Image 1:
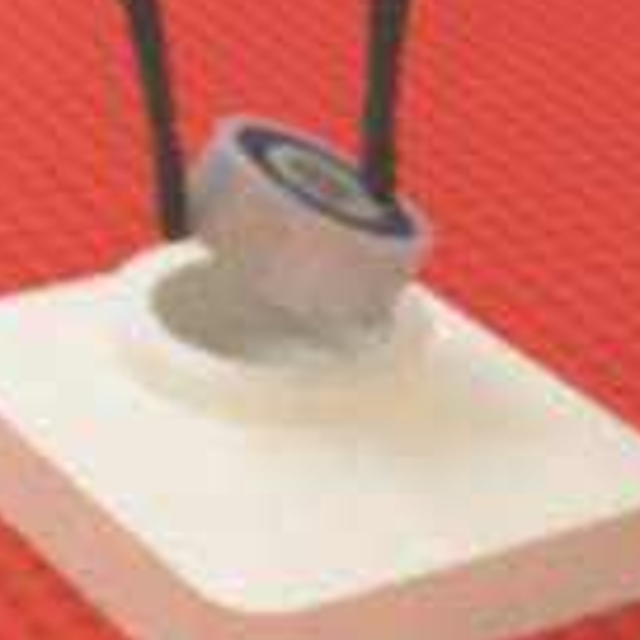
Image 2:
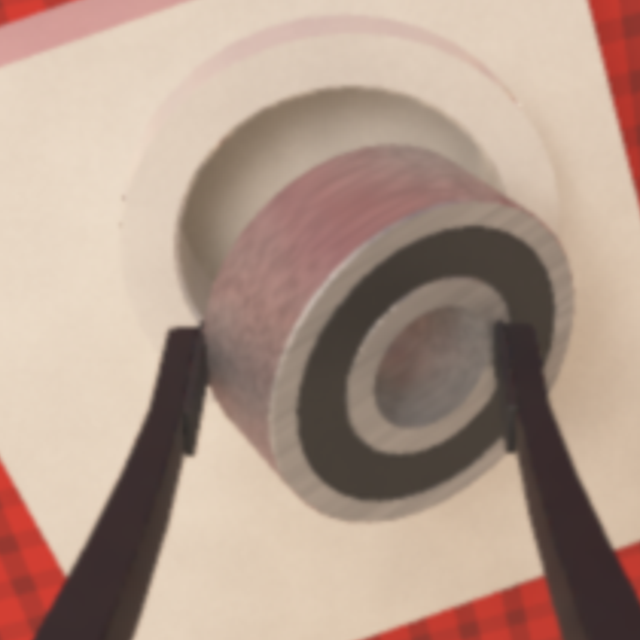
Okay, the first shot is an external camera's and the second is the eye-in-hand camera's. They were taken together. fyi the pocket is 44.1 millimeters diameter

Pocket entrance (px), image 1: (270, 308)
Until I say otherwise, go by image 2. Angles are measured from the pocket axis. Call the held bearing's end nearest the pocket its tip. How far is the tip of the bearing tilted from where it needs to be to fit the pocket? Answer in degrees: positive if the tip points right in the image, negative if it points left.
-23°
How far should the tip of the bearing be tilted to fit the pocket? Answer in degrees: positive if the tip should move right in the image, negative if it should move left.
+23°
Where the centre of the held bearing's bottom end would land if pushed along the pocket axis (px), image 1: (274, 314)
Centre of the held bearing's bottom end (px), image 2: (357, 303)
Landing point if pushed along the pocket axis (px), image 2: (346, 262)
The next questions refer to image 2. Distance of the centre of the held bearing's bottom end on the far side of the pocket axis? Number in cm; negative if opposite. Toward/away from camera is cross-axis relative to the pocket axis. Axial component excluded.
0.2
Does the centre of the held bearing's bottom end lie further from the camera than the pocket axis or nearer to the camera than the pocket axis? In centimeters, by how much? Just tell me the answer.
0.2 cm further
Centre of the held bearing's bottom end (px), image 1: (280, 259)
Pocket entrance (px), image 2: (345, 245)
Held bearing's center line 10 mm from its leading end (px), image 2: (400, 340)
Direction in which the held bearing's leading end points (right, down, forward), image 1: [-0.44, 0.84, 0.33]
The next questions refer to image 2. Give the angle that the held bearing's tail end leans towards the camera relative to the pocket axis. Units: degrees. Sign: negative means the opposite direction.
-8
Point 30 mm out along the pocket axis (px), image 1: (285, 160)
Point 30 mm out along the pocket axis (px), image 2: (377, 362)
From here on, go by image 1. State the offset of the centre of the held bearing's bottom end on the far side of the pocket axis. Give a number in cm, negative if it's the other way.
-0.2
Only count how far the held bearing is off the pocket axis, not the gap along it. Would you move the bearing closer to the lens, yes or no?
No
